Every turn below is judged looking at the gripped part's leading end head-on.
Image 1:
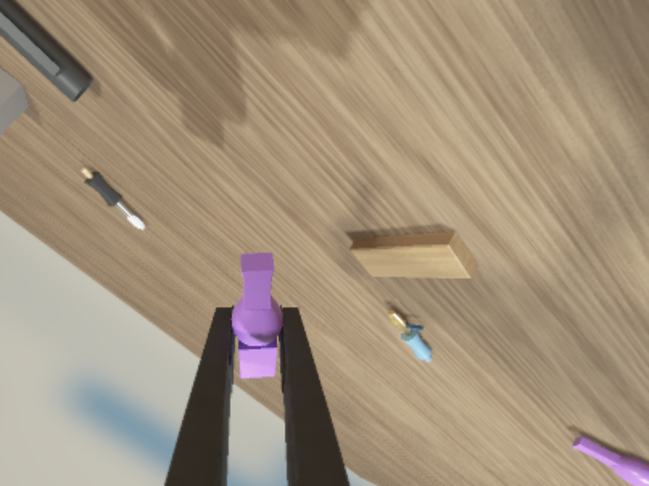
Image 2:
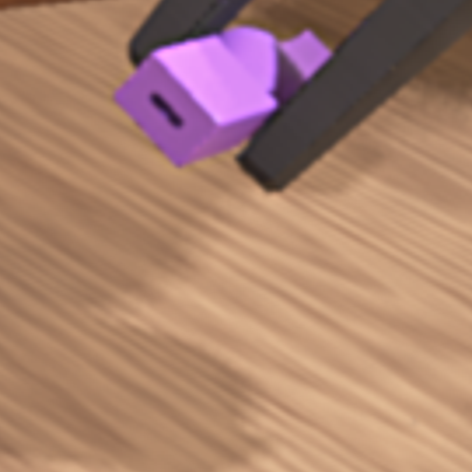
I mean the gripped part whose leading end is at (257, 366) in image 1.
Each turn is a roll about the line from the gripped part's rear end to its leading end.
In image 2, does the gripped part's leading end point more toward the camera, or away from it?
toward
